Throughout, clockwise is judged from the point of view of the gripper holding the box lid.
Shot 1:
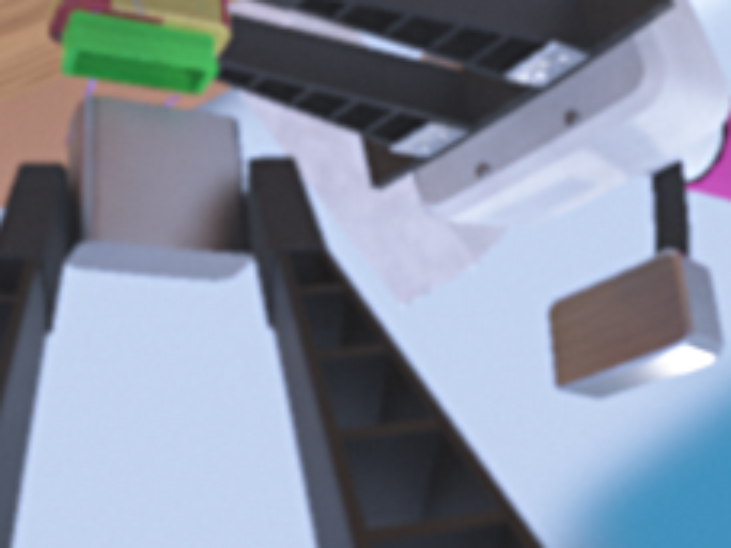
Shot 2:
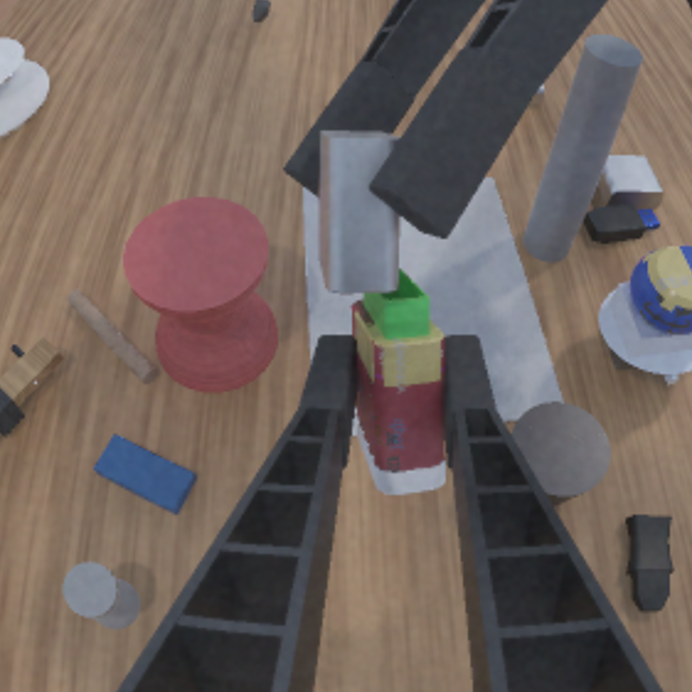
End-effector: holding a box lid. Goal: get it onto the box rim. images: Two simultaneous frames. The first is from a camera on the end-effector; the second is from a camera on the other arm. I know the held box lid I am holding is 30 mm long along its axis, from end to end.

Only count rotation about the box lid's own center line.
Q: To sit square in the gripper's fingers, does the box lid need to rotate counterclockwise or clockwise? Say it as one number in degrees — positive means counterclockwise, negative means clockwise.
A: 21
